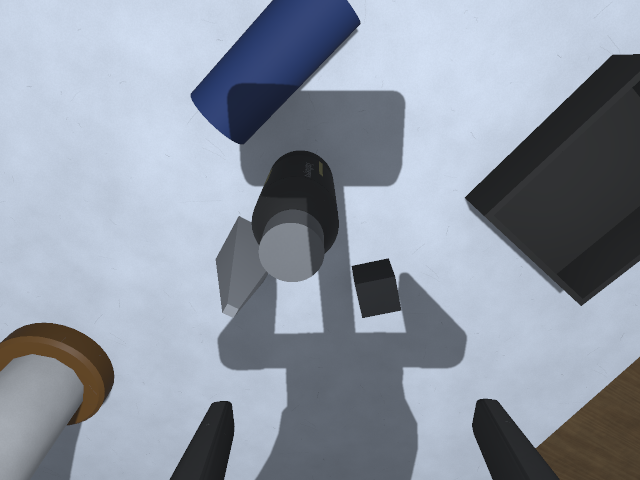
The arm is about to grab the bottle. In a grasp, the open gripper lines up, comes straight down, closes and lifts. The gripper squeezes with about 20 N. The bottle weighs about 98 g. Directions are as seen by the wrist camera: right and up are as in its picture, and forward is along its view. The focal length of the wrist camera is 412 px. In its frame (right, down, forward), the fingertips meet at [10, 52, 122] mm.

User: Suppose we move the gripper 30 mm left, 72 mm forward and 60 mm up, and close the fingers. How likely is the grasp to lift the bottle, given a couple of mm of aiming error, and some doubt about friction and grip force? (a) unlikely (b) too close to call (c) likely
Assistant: b
